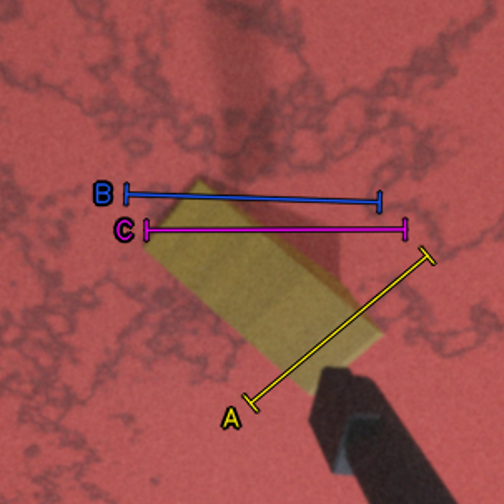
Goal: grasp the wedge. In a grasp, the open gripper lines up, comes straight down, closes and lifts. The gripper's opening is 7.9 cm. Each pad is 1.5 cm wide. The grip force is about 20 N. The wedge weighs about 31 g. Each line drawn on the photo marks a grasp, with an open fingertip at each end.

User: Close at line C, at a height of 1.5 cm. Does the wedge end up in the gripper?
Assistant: No
